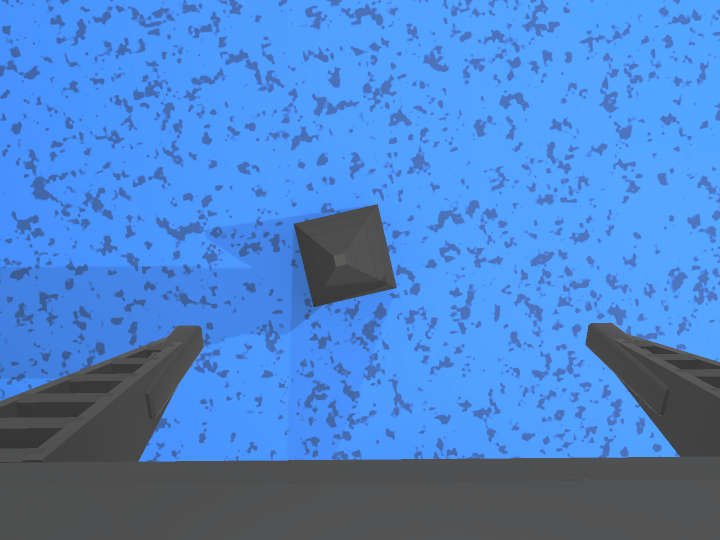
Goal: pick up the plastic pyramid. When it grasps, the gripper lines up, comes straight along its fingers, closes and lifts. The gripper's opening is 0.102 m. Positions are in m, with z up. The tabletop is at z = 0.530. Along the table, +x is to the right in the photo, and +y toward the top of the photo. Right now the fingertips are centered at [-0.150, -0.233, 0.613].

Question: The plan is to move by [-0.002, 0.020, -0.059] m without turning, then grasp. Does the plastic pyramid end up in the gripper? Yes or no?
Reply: Yes

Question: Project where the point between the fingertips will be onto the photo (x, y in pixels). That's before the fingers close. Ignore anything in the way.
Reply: [377, 255]

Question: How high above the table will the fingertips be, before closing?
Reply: 0.024 m
